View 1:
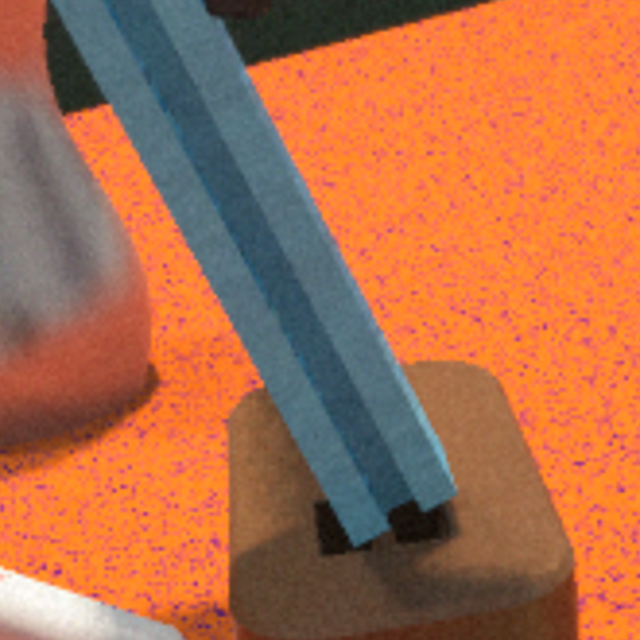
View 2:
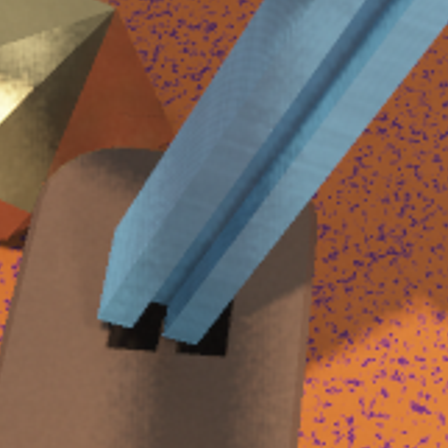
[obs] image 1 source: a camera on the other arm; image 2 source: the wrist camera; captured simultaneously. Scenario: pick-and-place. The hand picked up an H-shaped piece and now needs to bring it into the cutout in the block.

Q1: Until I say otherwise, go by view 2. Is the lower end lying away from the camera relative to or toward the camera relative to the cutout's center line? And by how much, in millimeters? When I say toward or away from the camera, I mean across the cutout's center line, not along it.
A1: away, 0.5 mm

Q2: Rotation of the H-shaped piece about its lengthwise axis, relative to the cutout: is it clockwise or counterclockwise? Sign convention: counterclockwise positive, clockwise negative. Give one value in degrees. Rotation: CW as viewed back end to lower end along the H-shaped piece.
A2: 0

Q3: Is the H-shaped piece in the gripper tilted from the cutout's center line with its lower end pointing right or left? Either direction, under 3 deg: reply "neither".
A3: left

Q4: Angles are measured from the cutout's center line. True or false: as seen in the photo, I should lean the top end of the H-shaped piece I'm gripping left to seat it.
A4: True

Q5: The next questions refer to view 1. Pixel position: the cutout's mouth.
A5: (381, 517)

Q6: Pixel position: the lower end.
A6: (400, 496)

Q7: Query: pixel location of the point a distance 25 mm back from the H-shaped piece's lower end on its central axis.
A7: (301, 310)

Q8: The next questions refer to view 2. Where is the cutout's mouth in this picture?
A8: (174, 299)

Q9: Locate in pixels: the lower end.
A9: (155, 286)

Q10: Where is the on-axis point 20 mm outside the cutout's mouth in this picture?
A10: (175, 207)

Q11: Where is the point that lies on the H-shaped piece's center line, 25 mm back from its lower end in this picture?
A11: (231, 179)

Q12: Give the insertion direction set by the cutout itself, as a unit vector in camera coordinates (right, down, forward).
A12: [-0.15, 0.69, 0.71]

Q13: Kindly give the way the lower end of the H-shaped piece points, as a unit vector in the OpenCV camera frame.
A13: [-0.48, 0.62, 0.62]

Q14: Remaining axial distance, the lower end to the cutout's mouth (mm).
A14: 2.3 mm

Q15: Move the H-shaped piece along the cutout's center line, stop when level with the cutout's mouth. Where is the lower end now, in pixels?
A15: (155, 297)

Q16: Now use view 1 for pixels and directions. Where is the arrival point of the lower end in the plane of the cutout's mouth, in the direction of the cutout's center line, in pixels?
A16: (402, 514)

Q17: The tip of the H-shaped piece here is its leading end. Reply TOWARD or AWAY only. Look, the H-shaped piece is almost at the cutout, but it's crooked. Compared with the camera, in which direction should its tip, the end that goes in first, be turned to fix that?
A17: TOWARD
